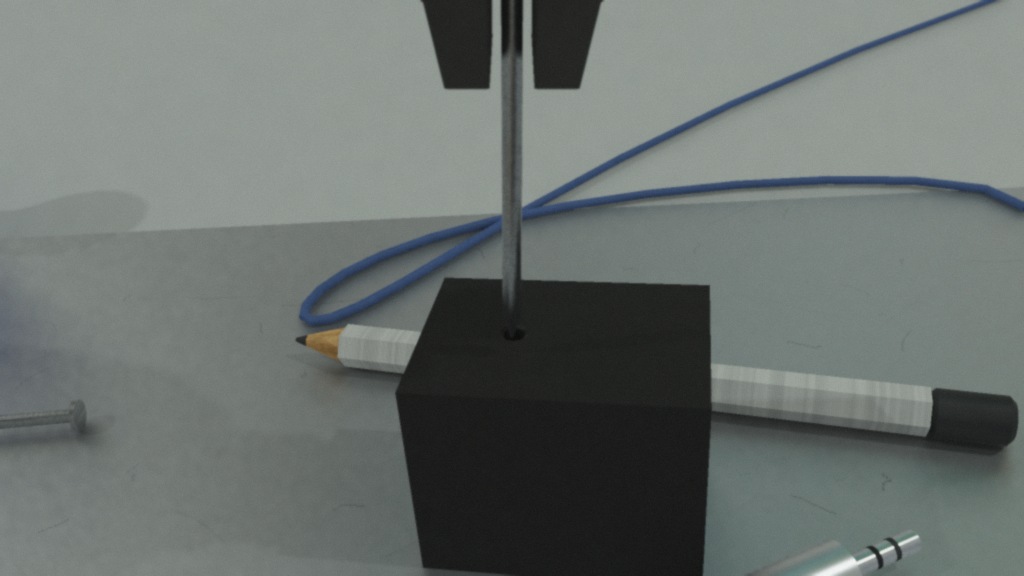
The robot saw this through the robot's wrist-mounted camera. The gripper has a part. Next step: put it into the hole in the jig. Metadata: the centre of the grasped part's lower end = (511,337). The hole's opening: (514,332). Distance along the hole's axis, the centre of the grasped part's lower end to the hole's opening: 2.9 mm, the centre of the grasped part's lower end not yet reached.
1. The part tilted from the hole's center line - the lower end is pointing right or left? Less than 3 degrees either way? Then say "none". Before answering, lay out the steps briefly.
Lower end at (511,337)
30 mm back along its center line: (511,146)
If it were straight, that would be at (497,147)
The difference has a component of 14.9 px right
At about 7.66 px/mm, that's 14.9 / 7.66 = 1.9 mm
Its upper end leans asin(1.9 / 30) = 4° that way, so its lower end points left
So: left
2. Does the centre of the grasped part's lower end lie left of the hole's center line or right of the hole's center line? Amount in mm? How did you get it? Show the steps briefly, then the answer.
Lower end at (511,337), hole at (514,332)
Gap along the axis ≈ 2.9 mm
Pushed straight in, it lands at (513,353)
Its miss has a component of 2.4 px left
Scale that way ≈ 6.65 px/mm
Offset = 2.4 / 6.65 = 0.4 mm
So: left, 0.4 mm
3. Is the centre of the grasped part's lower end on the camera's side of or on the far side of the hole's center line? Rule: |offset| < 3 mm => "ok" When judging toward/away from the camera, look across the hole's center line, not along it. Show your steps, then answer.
Lower end at (511,337), hole at (514,332)
Gap along the axis ≈ 2.9 mm
Pushed straight in, it lands at (513,353)
Its miss has a component of 20.5 px towards the camera
Scale that way ≈ 3.76 px/mm
Offset = 20.5 / 3.76 = 5.5 mm
So: camera's side
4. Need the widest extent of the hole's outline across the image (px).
23 px
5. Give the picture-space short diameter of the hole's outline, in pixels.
13 px
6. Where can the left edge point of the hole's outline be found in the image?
(502,333)
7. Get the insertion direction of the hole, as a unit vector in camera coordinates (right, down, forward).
[0.06, 0.85, 0.52]
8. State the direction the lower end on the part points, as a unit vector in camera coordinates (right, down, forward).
[0.00, 0.86, 0.52]
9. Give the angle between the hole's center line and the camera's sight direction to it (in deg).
56 degrees
